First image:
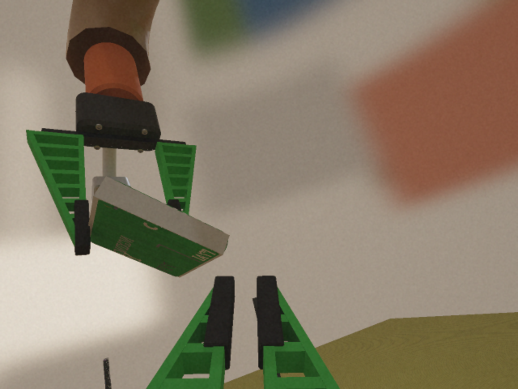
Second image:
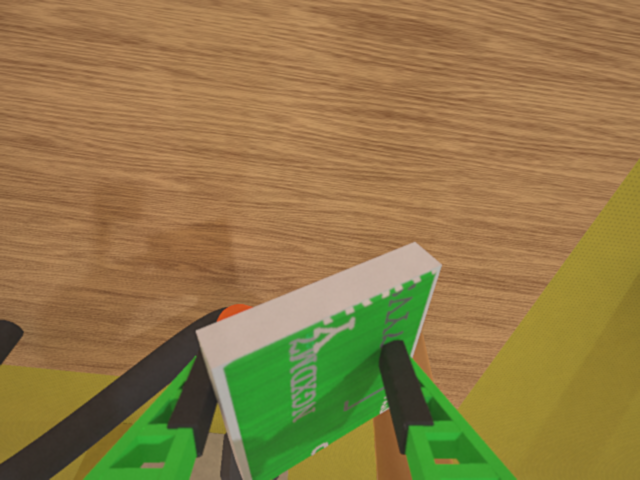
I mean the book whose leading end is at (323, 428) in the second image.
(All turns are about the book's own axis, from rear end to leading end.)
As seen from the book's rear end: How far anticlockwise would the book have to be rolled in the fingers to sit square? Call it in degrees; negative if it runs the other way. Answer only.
-29
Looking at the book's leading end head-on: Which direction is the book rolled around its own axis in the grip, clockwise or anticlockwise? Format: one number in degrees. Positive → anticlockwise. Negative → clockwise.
-29
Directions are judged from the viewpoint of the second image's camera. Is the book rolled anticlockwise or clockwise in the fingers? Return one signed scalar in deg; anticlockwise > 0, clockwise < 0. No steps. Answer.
29
